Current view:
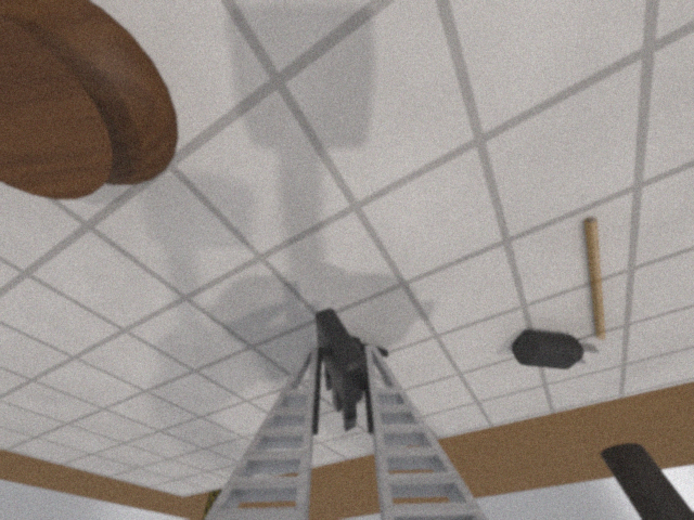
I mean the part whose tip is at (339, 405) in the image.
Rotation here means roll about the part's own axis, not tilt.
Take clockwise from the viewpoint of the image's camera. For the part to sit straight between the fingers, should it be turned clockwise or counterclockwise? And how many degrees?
24.0 degrees clockwise
